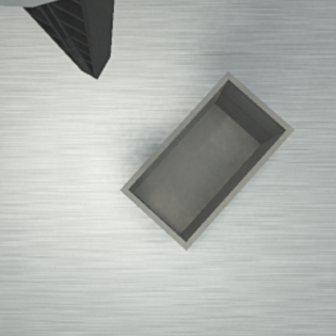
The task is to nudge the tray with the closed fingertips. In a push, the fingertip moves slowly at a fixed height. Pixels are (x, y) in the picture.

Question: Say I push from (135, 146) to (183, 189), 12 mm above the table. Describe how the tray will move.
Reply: It slides, and turns counterclockwise by about 35° (seen from above).
